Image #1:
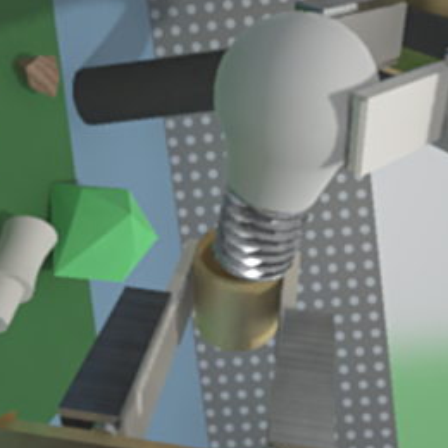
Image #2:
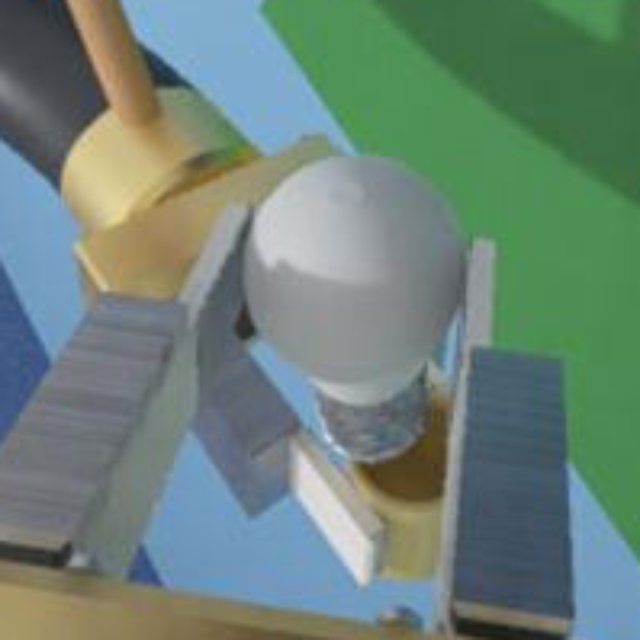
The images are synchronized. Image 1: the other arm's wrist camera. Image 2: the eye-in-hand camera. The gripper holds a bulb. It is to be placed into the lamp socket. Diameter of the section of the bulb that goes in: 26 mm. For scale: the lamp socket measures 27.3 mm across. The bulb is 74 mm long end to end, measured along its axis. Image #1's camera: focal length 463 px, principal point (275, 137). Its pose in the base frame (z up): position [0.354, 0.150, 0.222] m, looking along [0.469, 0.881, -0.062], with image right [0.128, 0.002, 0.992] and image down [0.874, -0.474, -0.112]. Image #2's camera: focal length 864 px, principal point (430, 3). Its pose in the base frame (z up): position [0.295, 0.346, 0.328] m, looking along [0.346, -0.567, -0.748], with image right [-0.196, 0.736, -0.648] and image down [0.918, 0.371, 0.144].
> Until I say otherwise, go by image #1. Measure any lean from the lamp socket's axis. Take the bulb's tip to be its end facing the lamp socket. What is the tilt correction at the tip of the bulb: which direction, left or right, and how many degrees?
Right, 9°
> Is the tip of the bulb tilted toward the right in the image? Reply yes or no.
no
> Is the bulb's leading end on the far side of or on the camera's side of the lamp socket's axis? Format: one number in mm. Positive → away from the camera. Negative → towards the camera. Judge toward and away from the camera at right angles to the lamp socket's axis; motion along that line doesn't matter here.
-10
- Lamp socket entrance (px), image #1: (240, 251)
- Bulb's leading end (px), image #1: (253, 253)
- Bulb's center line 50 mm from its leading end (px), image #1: (293, 107)
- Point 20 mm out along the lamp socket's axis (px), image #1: (243, 201)
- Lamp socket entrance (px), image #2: (414, 443)
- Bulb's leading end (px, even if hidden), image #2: (374, 407)
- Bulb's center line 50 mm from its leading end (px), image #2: (357, 276)
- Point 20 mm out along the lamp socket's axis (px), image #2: (421, 388)
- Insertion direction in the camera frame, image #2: [-0.08, 0.86, 0.50]
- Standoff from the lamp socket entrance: 8 mm
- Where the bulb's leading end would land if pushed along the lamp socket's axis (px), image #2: (373, 427)
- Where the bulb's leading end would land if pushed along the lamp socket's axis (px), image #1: (251, 271)
